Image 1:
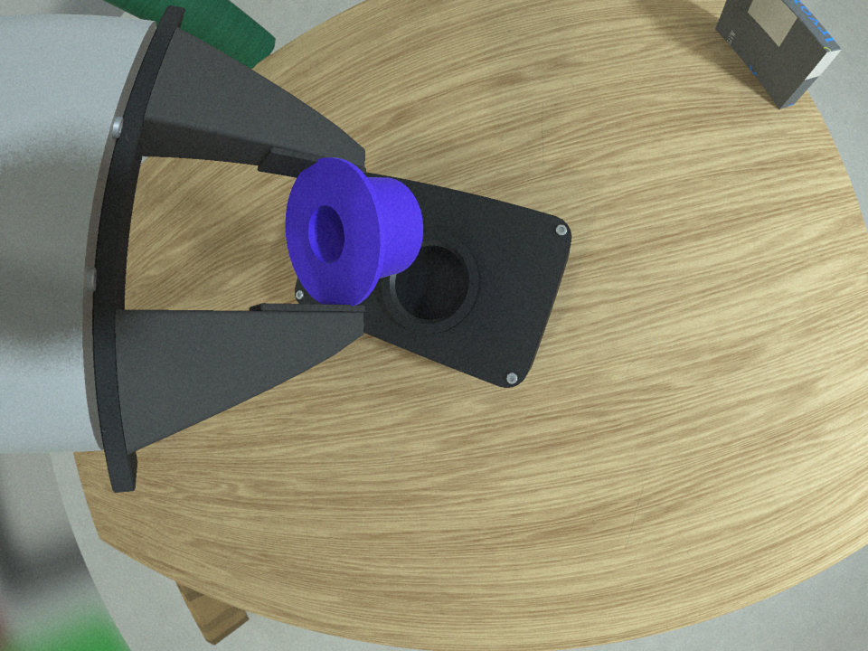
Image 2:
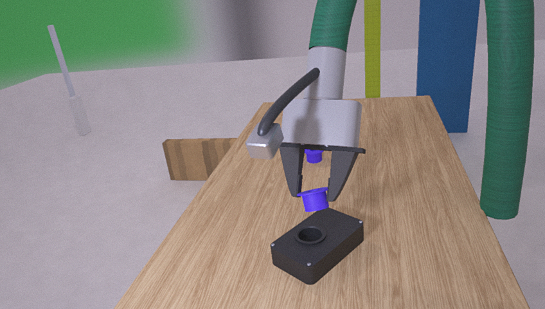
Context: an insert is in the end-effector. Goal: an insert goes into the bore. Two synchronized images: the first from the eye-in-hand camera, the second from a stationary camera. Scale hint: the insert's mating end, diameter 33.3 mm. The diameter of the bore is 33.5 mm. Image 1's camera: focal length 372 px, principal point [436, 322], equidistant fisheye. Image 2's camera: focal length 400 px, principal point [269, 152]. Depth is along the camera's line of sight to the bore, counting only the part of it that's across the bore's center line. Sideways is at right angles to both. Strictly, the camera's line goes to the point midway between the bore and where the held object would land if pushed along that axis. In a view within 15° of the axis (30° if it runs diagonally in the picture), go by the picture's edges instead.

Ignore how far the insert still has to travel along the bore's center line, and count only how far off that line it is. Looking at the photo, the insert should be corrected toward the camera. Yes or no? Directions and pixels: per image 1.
Yes

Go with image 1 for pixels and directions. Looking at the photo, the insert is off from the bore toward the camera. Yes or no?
No

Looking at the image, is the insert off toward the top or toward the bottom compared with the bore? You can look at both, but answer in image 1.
It's off toward the top of the image.

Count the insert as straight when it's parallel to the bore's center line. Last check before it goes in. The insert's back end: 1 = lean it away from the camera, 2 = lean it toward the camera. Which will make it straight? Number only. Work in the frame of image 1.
2

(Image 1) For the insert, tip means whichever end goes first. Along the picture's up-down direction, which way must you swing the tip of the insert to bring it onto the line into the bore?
Downward
